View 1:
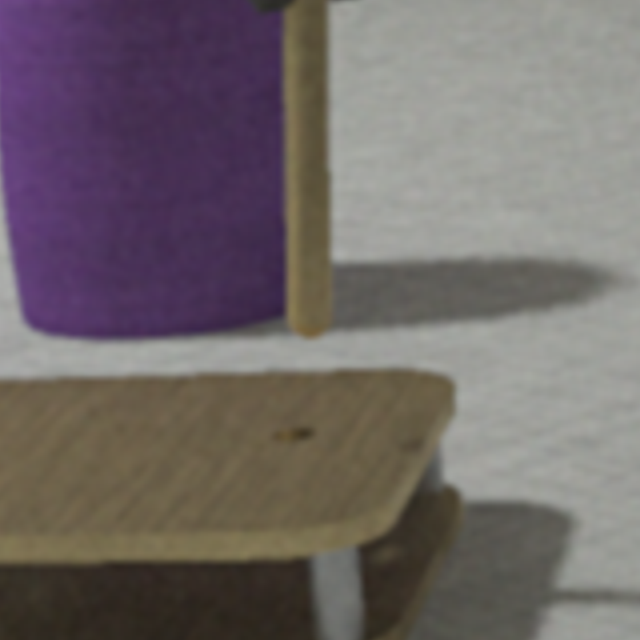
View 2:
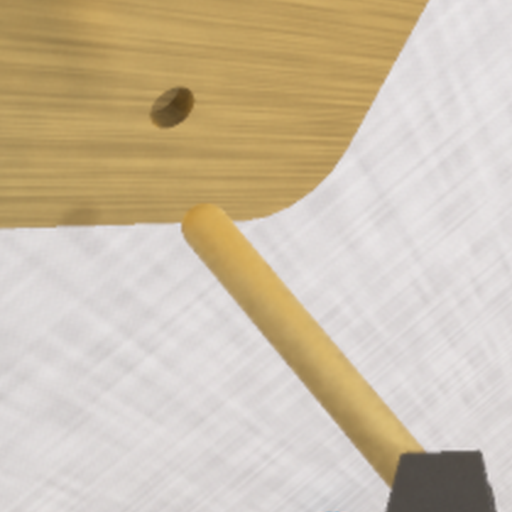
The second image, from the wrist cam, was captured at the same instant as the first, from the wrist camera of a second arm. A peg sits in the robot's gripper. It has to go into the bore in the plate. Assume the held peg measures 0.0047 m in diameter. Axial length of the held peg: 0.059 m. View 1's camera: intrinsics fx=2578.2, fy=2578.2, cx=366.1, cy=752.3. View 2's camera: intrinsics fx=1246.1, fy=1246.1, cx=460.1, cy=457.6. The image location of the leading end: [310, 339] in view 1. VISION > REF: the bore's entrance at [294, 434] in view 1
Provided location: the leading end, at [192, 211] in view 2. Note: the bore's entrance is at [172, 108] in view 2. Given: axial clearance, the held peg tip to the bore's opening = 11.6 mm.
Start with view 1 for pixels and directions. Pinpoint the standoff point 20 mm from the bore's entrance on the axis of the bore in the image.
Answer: [278, 256]
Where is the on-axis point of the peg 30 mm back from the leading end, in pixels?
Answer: [306, 52]
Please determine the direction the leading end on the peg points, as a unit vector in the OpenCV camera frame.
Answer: [0.01, 0.95, 0.32]
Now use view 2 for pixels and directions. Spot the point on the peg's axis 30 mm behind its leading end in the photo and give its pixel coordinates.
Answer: [380, 437]
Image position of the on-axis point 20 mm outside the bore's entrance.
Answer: [283, 238]
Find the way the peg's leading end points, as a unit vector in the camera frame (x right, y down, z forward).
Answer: [-0.63, -0.74, 0.24]
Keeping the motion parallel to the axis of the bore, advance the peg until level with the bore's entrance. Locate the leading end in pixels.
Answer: [130, 136]
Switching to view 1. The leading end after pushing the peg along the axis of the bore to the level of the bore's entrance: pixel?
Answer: [319, 443]
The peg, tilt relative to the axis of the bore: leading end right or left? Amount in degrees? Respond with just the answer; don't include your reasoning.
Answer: left, 4 degrees
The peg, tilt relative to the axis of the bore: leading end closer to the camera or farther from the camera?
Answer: closer
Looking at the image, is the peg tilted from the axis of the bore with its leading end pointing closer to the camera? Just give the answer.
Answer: yes
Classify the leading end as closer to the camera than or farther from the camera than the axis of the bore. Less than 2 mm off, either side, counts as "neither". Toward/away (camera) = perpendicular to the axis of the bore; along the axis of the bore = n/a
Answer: closer
